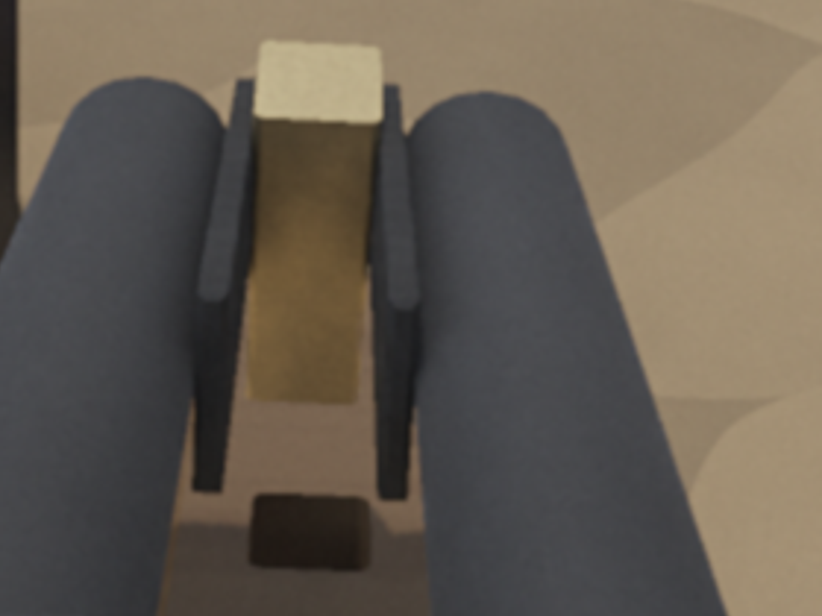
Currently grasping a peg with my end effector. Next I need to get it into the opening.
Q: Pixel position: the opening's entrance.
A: x=310, y=530
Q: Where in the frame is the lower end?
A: x=303, y=360
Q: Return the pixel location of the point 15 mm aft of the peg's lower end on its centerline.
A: x=311, y=219
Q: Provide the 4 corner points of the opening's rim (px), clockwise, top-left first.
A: x=252, y=491, x=370, y=496, x=371, y=572, x=245, y=567
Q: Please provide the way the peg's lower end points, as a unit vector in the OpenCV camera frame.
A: [-0.05, 0.85, 0.52]
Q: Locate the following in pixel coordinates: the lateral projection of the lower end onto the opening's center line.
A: x=317, y=360
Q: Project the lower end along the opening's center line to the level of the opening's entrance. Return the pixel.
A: x=296, y=531
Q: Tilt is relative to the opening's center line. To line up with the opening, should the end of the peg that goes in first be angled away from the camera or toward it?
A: toward
